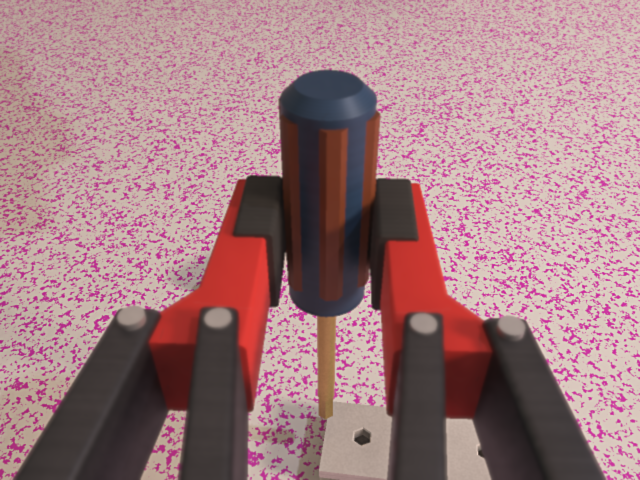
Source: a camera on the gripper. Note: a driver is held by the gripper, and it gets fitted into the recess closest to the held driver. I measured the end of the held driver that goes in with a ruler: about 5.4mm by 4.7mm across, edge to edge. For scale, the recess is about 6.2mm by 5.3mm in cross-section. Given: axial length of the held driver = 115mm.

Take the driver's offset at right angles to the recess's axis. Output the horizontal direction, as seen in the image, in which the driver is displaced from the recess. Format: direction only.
left
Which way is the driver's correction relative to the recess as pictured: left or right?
Right
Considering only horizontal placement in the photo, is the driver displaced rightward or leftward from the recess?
It's displaced leftward.
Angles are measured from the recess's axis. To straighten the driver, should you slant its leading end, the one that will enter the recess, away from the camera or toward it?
away
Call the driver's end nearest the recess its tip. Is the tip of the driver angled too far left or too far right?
Too far left
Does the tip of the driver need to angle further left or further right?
Further right
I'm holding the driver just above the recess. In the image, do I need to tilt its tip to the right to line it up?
Yes
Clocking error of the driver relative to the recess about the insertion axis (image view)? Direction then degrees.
CCW 6.5 deg
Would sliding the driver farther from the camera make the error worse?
Yes
